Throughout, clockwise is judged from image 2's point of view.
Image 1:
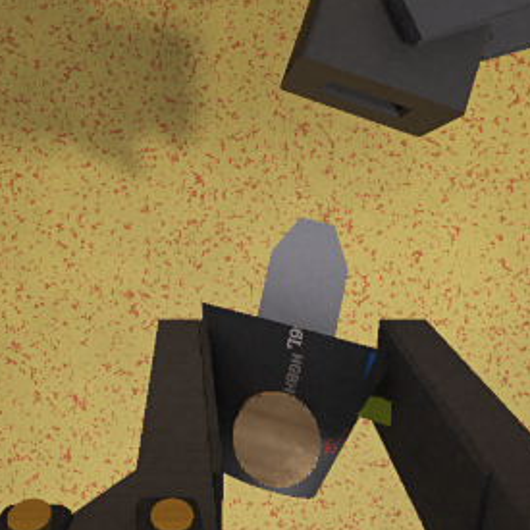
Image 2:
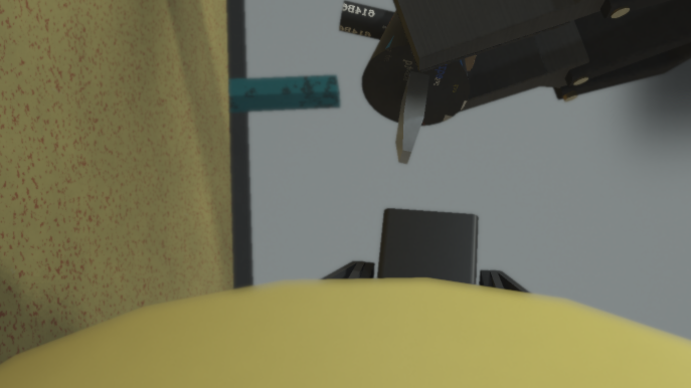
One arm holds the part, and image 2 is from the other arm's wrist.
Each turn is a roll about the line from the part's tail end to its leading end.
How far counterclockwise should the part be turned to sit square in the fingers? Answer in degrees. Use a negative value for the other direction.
+8
